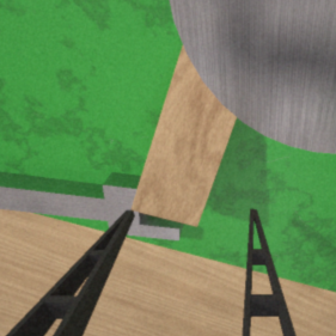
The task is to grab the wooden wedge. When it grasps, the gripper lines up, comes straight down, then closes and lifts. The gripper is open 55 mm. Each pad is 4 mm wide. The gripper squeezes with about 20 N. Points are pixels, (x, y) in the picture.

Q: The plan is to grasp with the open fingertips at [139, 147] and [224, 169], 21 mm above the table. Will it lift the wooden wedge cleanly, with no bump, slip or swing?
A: Yes
